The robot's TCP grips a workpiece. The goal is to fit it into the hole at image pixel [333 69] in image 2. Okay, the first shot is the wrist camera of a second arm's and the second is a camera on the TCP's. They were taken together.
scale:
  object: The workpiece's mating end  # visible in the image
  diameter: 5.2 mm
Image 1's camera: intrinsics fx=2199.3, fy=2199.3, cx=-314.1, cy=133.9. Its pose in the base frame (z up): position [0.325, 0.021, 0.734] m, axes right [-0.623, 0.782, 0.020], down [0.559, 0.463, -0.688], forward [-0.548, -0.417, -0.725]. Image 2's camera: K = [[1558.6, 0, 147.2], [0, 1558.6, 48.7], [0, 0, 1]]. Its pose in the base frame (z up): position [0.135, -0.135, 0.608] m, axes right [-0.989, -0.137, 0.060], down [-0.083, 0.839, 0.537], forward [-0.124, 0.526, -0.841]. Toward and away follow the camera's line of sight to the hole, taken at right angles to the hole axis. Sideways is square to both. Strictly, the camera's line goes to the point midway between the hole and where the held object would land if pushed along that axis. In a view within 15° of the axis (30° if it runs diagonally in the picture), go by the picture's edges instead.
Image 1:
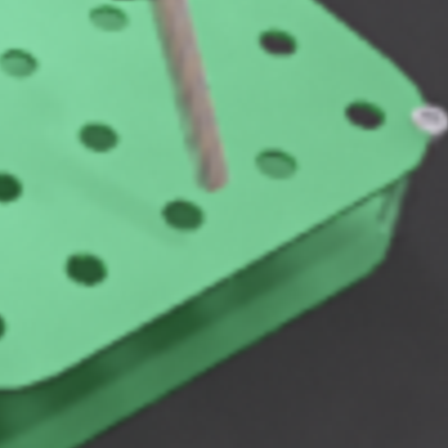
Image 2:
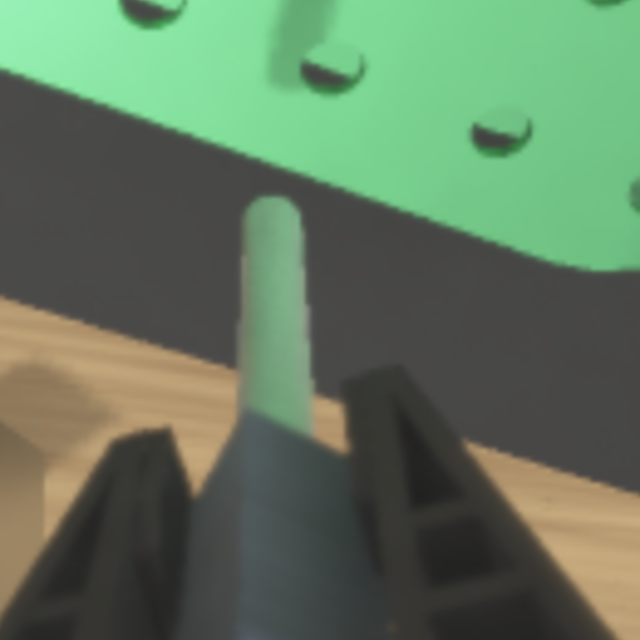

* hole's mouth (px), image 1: [183, 215]
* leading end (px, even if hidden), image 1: [213, 181]
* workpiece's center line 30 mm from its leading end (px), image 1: [176, 33]
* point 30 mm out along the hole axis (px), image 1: [221, 78]
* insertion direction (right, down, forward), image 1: [-0.02, 0.69, 0.73]
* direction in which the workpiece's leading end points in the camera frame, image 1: [0.32, 0.69, 0.65]
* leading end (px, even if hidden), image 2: [272, 221]
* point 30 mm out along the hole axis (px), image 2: [391, 267]
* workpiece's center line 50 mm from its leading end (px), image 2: [276, 510]
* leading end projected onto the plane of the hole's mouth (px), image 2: [249, 107]
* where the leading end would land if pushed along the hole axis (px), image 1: [190, 261]
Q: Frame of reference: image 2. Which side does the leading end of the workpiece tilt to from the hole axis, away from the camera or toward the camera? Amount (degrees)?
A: away, 20 degrees
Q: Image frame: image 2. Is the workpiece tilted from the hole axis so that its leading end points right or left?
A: right
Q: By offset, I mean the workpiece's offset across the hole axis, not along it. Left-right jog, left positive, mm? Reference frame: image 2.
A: -9.0 mm
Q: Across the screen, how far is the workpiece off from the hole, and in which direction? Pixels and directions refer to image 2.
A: 9.0 mm to the left
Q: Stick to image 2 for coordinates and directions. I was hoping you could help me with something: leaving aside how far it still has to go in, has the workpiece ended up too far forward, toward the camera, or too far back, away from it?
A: back
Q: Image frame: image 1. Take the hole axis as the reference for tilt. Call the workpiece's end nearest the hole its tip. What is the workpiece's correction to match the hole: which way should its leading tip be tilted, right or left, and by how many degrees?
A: Left, 20 degrees
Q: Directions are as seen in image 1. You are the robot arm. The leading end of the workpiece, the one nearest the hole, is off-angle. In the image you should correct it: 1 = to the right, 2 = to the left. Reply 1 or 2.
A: 2
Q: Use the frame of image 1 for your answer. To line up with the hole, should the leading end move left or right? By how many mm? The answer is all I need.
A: left, 2.8 mm
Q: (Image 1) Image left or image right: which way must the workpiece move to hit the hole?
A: Image left
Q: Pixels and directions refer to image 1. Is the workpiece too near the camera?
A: Yes
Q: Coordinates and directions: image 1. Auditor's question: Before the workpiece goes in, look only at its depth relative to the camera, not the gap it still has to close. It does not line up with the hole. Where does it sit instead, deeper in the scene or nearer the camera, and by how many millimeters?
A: Nearer the camera, 8.8 mm
